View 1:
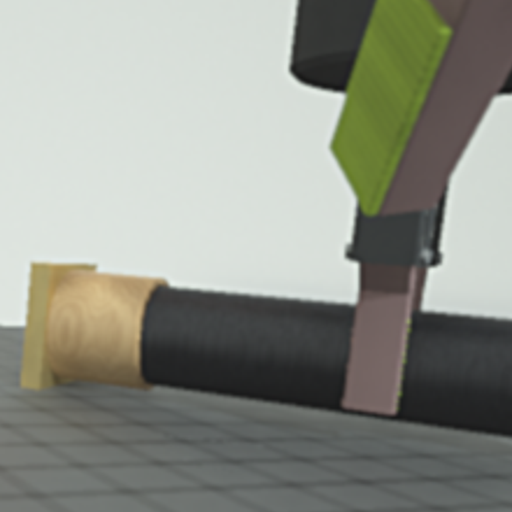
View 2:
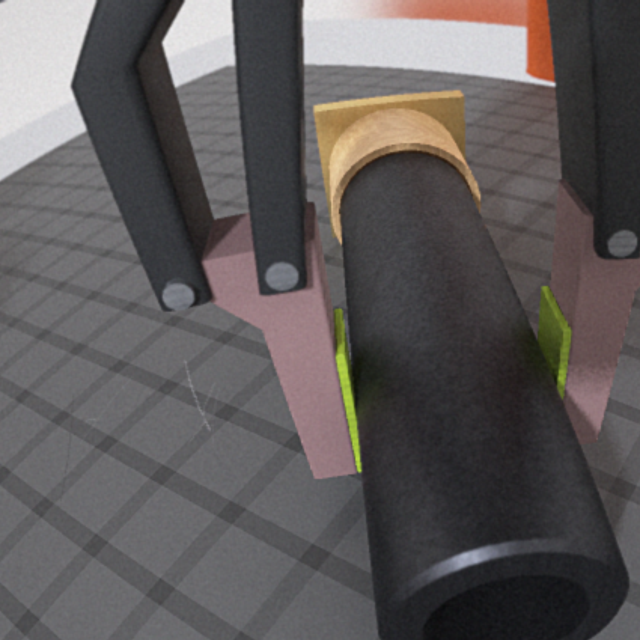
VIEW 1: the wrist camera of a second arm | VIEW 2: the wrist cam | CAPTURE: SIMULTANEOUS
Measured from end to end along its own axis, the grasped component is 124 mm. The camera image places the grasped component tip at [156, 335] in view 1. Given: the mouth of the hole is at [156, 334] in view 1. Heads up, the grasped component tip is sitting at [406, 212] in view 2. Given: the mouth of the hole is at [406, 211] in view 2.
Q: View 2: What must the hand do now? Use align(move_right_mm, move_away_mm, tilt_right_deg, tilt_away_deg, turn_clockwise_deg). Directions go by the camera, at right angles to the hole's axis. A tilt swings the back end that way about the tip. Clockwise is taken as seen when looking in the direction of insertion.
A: align(0.2, -0.3, 0, 0, 0)
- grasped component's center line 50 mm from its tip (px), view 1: [301, 353]
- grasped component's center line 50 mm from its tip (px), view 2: [432, 311]
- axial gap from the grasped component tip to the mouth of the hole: 0.000 m
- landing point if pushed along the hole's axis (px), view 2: [406, 212]
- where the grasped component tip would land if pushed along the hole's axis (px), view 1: [155, 335]
